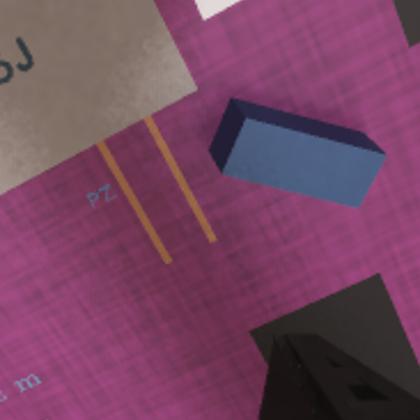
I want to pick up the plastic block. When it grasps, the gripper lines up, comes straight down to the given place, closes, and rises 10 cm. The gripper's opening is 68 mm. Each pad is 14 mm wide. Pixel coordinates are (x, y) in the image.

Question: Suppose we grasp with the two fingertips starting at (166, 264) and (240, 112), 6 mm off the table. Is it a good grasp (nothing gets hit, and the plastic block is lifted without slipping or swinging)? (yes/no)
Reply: no
